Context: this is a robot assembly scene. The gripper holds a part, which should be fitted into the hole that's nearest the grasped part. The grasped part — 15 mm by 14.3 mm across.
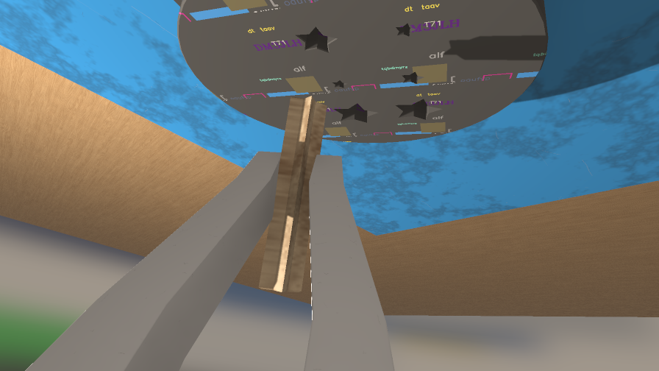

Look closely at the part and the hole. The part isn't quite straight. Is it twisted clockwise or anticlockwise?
clockwise

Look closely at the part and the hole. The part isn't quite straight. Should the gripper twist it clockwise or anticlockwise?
anticlockwise

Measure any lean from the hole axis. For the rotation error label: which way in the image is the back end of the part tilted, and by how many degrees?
Left, 2°

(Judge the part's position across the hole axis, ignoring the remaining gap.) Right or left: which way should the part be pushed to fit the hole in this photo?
It should be pushed to the right.

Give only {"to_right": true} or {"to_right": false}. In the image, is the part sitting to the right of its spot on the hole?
{"to_right": false}

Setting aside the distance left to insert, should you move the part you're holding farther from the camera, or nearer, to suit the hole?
Nearer

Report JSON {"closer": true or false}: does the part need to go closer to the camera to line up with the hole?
{"closer": true}
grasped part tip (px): (308, 102)
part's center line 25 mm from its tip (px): (299, 160)
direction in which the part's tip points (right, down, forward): [0.11, -0.96, 0.26]
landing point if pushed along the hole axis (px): (313, 49)
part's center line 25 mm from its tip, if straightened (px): (301, 160)
